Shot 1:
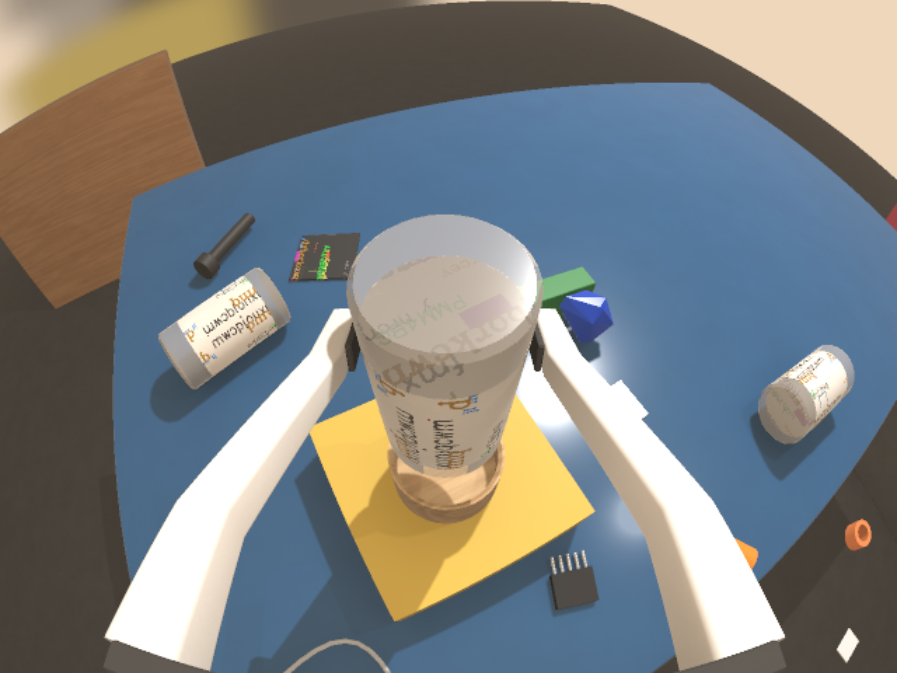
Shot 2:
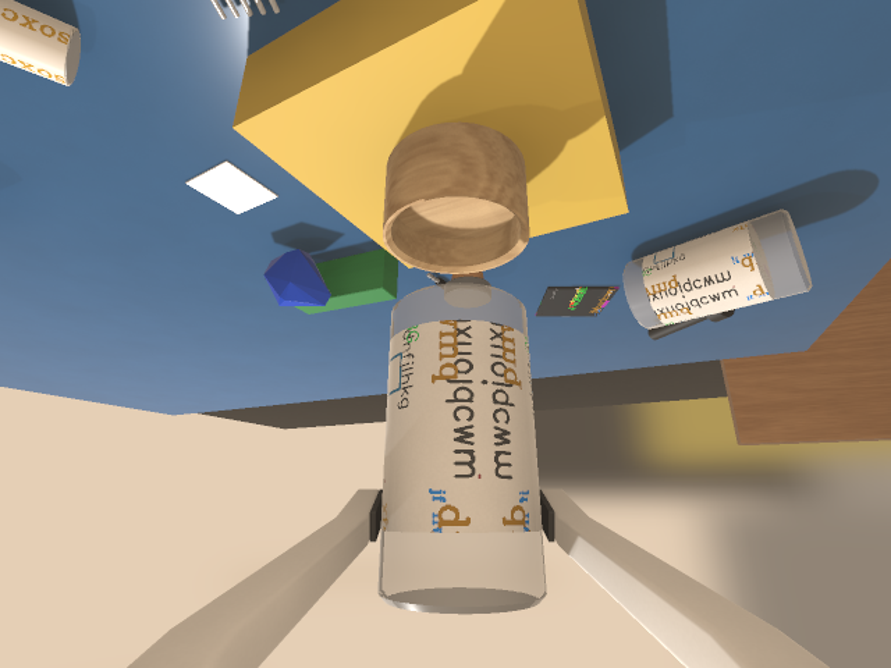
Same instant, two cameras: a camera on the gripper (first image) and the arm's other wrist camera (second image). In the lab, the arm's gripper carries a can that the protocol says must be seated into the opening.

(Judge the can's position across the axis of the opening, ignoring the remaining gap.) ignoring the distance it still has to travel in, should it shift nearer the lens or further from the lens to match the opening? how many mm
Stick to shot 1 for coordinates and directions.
nearer the lens, 3 mm
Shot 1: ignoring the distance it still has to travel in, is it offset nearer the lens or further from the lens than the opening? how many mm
further from the lens, 3 mm
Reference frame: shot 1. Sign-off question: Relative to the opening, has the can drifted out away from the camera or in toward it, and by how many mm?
Out away from the camera, 3 mm
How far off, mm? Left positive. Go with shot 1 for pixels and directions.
1 mm
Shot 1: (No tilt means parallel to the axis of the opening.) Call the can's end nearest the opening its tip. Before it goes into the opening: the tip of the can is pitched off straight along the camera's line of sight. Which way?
Away from the lens
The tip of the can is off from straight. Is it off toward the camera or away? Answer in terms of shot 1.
away
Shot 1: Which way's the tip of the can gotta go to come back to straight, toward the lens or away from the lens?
Toward
